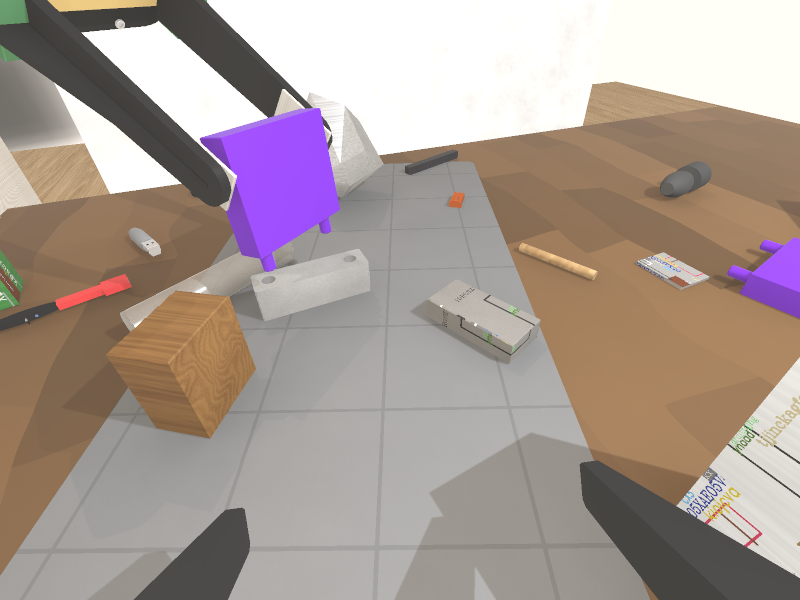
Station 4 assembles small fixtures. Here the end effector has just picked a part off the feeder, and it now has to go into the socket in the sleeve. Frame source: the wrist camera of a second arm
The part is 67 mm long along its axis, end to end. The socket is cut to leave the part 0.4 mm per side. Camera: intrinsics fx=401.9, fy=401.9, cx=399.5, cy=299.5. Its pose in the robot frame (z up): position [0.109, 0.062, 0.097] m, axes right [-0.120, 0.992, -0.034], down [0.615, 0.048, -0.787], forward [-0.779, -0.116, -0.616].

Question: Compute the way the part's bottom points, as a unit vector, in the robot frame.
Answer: [0.07, 0.08, -0.99]

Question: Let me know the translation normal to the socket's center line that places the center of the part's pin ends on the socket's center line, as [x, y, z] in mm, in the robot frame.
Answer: [1.5, 4.1, 0.0]

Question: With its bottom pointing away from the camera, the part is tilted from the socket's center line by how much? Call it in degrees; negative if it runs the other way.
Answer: -6

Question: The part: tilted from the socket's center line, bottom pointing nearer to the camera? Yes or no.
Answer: Yes

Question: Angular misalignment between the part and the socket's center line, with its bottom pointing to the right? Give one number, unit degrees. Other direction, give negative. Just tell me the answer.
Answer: +3

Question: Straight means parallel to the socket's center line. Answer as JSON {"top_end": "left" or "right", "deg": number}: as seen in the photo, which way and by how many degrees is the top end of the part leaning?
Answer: {"top_end": "left", "deg": 3}

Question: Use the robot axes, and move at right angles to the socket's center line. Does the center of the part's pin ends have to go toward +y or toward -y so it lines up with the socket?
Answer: +y

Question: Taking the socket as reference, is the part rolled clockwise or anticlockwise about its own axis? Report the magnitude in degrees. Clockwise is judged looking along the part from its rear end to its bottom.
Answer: 37 degrees anticlockwise

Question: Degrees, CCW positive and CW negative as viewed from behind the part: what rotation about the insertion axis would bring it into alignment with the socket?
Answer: -37°

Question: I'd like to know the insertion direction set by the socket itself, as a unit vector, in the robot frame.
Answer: [0.00, 0.00, -1.00]

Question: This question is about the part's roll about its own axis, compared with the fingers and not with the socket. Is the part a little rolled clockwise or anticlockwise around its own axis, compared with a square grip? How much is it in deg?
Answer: 0 degrees

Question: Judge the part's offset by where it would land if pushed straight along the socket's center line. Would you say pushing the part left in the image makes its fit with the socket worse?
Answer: Yes

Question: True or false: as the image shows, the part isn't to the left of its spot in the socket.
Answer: False
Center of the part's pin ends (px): [300, 249]
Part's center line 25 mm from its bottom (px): [288, 206]
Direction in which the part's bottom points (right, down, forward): [0.11, 0.83, 0.55]
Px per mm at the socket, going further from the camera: 0.9
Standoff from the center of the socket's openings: 12.2 mm
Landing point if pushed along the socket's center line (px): [304, 267]
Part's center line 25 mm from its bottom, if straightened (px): [291, 207]
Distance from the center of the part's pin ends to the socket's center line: 4.4 mm
